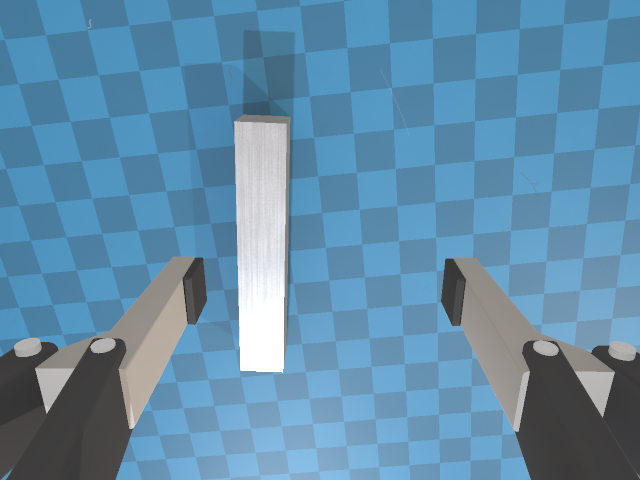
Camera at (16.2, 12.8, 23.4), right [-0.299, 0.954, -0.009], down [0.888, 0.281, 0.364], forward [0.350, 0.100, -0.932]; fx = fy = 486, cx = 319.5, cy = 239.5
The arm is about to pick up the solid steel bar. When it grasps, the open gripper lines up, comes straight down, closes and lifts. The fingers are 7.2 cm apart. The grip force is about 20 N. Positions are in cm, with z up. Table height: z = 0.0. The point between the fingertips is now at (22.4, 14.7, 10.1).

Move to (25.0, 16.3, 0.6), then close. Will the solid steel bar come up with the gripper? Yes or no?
No

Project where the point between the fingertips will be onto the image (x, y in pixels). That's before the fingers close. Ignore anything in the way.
(339, 249)

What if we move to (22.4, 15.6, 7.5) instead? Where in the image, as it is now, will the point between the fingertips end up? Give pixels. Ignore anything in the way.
(347, 254)

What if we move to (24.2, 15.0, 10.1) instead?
(314, 332)
